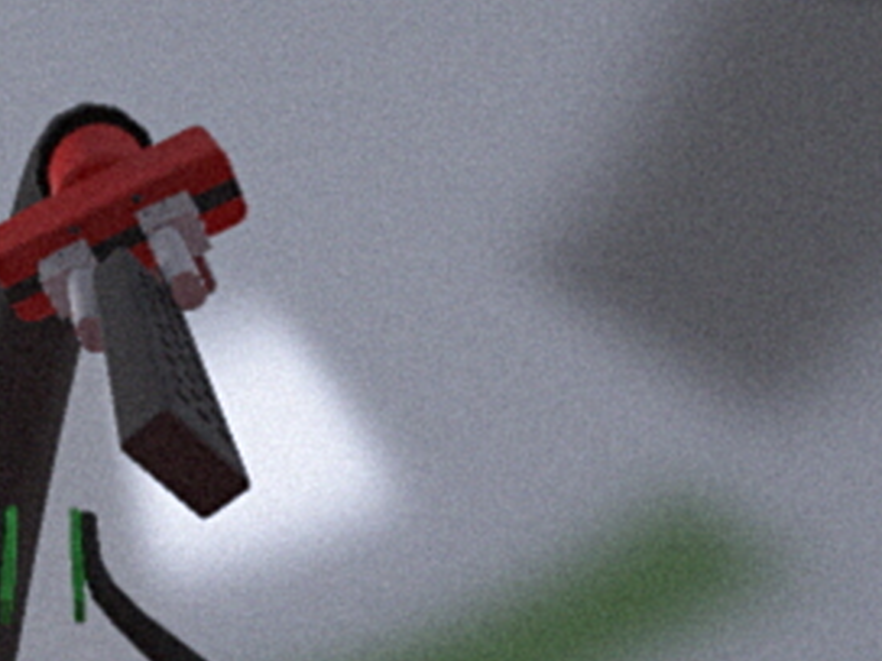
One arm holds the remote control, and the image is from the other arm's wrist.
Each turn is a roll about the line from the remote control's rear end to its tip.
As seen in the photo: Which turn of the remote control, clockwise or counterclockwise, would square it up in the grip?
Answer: clockwise
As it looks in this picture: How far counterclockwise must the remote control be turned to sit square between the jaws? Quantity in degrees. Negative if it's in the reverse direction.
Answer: -18
